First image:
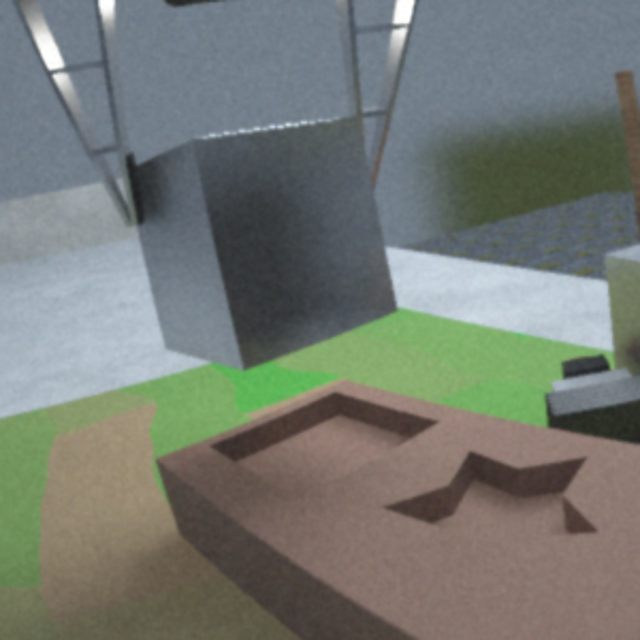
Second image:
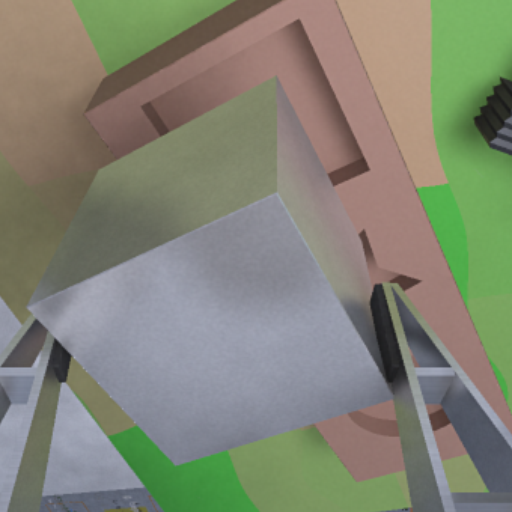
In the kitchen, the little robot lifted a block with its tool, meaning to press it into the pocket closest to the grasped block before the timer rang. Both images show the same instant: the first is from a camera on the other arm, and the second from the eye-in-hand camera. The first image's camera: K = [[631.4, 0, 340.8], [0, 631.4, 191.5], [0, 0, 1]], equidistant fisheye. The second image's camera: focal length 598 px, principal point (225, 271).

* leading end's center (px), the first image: (276, 333)
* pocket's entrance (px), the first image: (320, 436)
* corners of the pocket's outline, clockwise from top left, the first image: (208, 445), (335, 391), (440, 421), (299, 499)
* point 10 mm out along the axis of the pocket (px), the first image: (314, 408)
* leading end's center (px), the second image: (233, 206)
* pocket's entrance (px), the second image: (258, 139)
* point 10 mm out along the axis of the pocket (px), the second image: (258, 154)
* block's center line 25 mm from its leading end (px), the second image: (227, 259)
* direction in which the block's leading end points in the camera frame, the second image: [0.07, -0.59, 0.81]
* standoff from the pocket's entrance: 36.6 mm
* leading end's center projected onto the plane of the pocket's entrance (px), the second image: (237, 143)
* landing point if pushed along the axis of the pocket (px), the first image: (300, 443)
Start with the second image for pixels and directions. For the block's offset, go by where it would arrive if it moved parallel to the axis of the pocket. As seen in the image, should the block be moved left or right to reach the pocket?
Right
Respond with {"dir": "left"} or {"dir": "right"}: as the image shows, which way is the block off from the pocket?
{"dir": "left"}
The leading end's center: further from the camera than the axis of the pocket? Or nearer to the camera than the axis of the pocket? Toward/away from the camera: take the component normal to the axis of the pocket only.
further
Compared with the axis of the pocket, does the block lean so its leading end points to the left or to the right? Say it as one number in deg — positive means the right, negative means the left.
1.2
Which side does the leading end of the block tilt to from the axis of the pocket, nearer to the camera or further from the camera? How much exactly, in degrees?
2.6° further
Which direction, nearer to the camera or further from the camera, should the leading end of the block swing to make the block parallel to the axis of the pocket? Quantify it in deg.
2.6° nearer
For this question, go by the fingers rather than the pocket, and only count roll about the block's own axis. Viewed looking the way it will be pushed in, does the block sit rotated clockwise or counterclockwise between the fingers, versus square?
counterclockwise
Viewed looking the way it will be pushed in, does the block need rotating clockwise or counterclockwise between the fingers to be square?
clockwise
